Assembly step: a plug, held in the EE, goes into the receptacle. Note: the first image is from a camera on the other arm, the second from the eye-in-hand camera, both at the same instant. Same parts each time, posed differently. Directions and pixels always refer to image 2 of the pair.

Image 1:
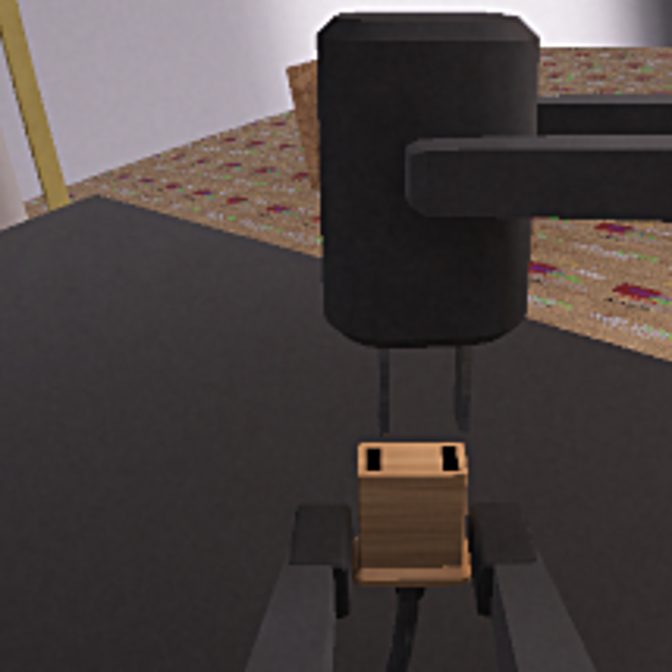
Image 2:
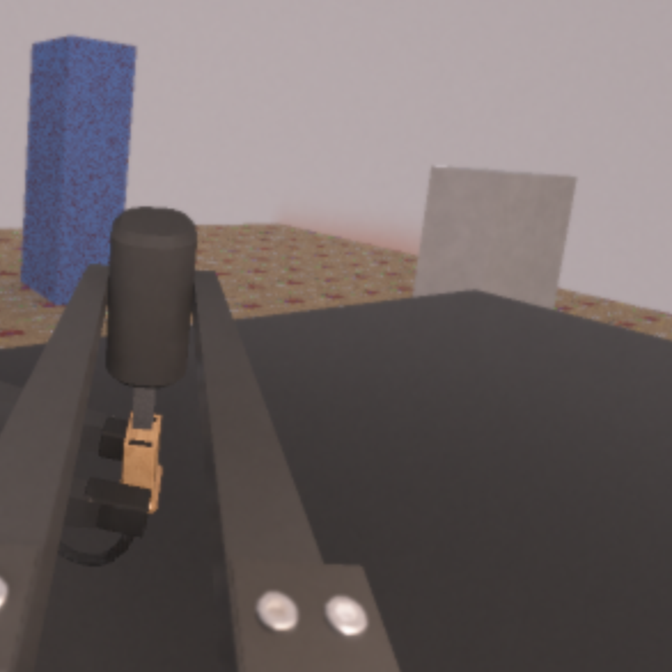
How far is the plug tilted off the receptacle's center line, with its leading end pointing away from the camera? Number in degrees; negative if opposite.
0
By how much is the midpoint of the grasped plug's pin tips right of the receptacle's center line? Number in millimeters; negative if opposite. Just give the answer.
0
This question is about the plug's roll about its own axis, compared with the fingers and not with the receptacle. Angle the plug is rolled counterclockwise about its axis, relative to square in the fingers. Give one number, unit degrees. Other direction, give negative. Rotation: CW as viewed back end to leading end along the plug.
0
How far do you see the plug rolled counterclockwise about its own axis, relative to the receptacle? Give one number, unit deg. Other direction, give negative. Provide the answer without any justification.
+5
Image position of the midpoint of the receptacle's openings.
[143, 430]
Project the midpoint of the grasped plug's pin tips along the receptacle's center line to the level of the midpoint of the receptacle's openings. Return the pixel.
[142, 433]
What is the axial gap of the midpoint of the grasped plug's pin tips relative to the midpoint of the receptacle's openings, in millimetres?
7 mm

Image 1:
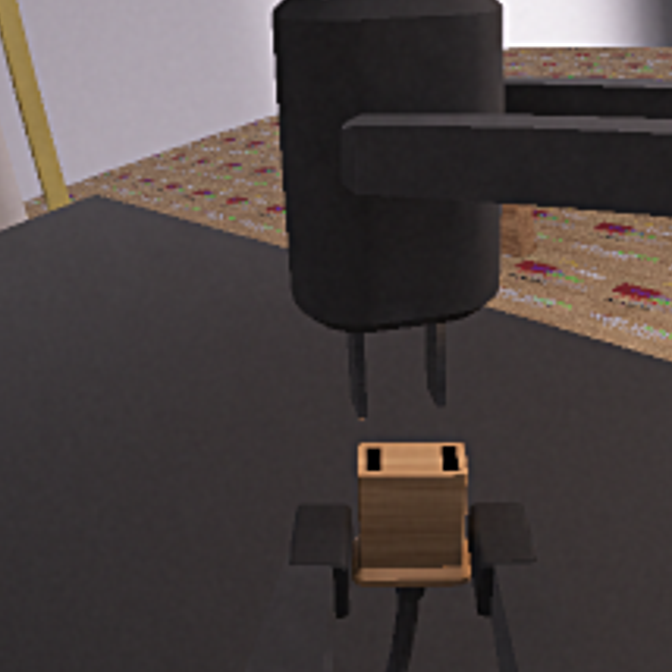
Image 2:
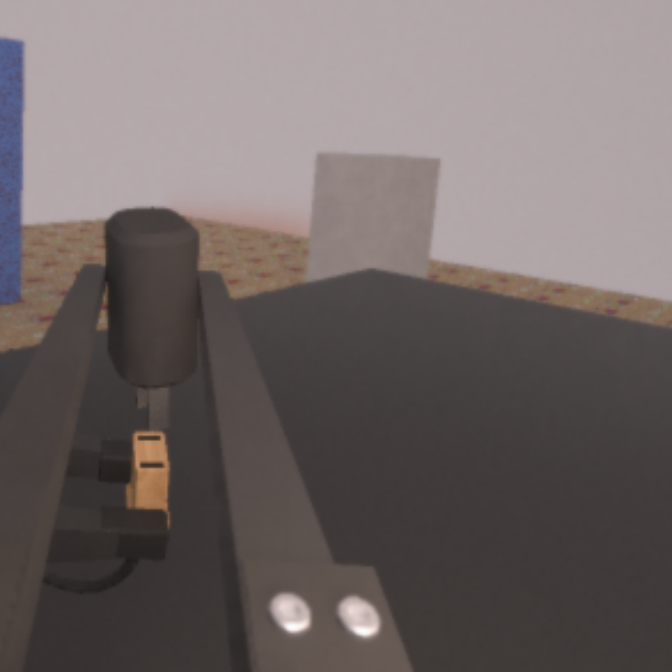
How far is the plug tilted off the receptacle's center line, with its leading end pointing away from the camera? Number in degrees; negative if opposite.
-1
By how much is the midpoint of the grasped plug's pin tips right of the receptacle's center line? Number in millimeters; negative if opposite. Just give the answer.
0
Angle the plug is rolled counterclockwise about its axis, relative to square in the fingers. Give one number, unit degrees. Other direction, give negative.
+18
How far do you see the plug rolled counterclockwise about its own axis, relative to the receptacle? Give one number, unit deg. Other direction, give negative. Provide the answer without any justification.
+13
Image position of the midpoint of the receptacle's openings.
[150, 451]
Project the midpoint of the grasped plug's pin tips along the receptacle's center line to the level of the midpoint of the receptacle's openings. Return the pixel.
[149, 446]
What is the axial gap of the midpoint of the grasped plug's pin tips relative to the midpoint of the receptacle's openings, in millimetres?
11 mm

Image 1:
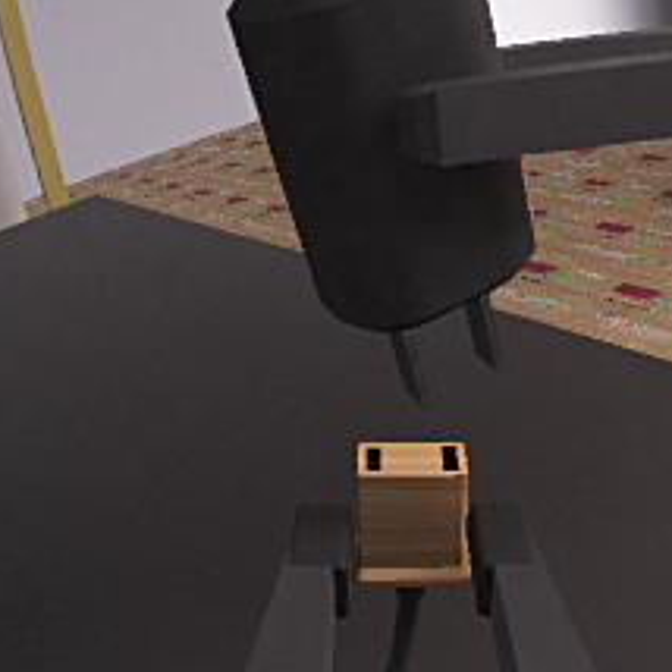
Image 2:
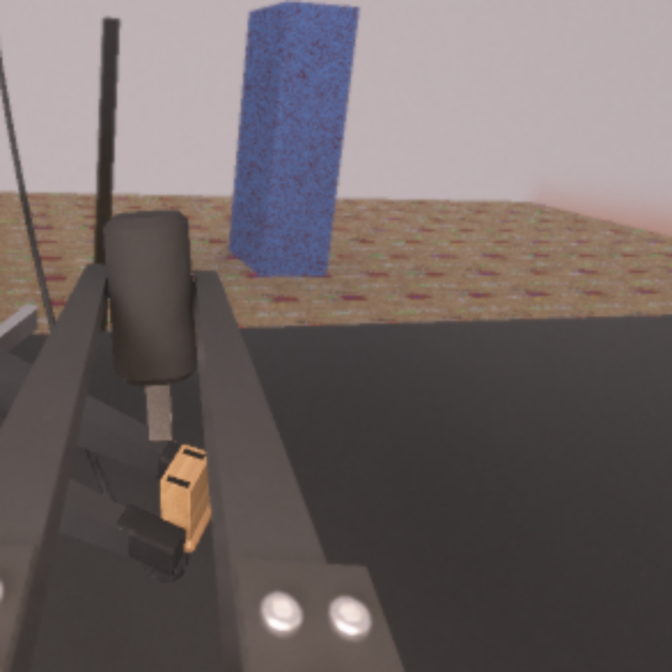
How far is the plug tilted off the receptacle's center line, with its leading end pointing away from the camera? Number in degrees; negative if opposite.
-16
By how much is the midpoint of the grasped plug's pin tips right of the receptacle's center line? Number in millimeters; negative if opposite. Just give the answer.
-7
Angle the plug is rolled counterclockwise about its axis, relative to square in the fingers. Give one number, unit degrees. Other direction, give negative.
-2
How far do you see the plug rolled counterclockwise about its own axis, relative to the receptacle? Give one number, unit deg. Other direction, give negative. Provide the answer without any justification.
+25
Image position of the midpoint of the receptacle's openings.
[186, 467]
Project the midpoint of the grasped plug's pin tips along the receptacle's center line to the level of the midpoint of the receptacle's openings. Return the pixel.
[162, 476]
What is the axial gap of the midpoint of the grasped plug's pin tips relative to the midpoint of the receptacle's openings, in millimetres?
17 mm
